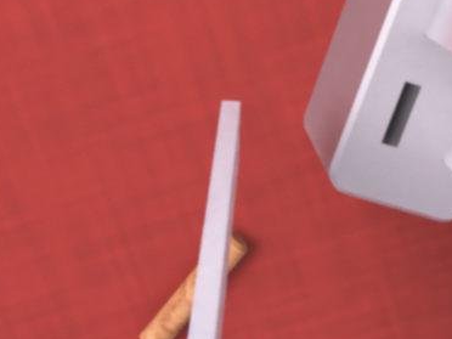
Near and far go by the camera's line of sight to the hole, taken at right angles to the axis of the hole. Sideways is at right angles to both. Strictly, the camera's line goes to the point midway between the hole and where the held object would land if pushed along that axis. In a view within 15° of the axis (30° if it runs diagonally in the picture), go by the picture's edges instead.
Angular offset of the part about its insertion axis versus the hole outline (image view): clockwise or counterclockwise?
counterclockwise

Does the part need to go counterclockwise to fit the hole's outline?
No

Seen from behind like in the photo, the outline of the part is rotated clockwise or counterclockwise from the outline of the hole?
counterclockwise

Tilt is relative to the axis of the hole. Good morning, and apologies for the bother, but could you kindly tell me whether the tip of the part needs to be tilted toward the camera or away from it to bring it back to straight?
Away

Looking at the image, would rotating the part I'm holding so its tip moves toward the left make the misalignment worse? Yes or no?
No

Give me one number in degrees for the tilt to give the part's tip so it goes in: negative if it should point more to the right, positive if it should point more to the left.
+15.6°

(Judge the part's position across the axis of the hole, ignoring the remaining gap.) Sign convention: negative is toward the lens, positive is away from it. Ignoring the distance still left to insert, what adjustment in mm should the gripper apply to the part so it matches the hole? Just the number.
22

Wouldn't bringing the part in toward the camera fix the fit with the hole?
No

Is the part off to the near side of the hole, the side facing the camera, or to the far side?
near

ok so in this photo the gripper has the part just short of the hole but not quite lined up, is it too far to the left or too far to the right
too far to the left

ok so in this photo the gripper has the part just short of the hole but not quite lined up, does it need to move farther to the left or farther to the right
farther to the right
